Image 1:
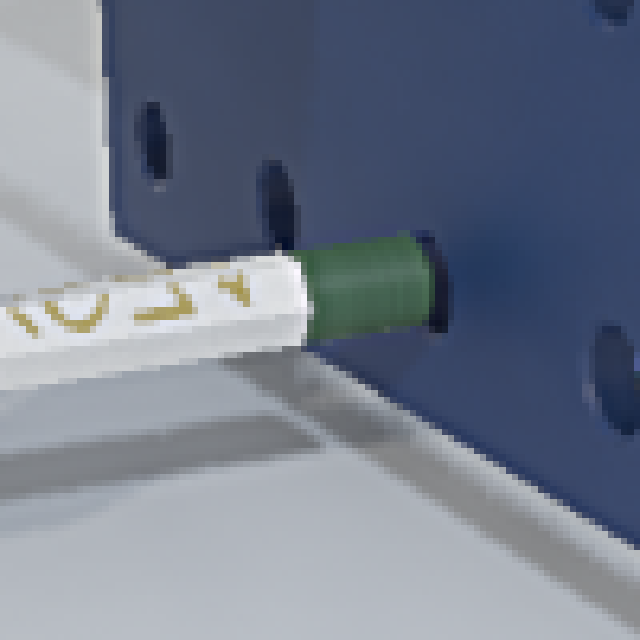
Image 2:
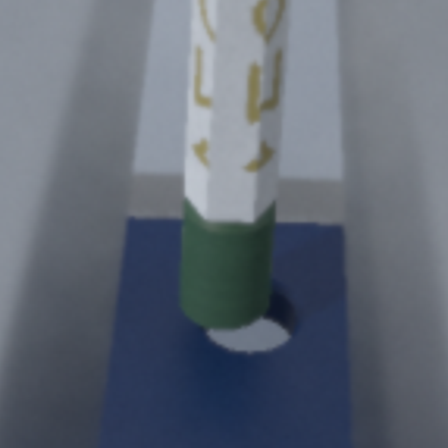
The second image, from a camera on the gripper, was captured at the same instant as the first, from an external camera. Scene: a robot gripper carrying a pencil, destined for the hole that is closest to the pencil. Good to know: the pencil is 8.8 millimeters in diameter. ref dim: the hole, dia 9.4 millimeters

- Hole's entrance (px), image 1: (426, 285)
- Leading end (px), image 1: (419, 278)
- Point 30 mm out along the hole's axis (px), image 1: (131, 328)
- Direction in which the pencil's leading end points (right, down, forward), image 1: [0.95, -0.11, 0.30]
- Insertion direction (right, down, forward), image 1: [0.94, -0.10, 0.31]
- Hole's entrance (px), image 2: (249, 311)
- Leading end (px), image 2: (224, 306)
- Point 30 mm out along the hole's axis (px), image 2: (262, 51)
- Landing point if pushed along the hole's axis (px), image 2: (223, 321)
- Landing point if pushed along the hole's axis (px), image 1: (437, 276)

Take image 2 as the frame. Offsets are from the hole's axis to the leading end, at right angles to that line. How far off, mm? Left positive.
2.5 mm

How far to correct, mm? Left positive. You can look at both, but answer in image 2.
-2.5 mm

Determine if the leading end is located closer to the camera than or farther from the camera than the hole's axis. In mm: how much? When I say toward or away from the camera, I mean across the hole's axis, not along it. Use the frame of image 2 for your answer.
1.5 mm closer

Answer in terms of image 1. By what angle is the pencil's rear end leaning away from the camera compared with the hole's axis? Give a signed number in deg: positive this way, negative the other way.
0.9

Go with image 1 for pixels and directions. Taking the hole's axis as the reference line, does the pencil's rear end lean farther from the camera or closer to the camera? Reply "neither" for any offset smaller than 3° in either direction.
neither
